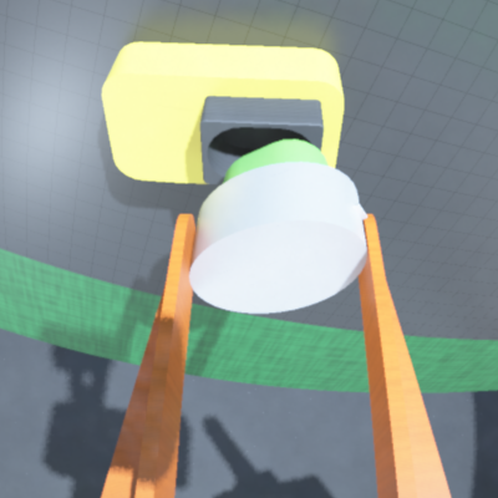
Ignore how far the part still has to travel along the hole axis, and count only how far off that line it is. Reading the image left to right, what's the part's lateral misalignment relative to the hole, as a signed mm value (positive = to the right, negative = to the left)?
+4.6 mm
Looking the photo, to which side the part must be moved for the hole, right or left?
Left
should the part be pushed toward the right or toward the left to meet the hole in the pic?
toward the left
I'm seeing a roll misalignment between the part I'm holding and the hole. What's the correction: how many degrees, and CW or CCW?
32° CW
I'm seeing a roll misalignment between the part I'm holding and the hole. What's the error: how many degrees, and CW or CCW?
32° CCW
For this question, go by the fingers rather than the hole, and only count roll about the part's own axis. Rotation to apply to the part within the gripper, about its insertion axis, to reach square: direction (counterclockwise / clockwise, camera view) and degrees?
clockwise, 29°
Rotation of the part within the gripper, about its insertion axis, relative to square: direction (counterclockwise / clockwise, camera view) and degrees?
counterclockwise, 29°
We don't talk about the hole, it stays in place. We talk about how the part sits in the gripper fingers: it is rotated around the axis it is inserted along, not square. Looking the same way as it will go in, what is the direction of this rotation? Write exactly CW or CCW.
CCW
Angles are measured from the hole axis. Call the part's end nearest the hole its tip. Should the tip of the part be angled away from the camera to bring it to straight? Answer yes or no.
no
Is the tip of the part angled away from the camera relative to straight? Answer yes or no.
yes
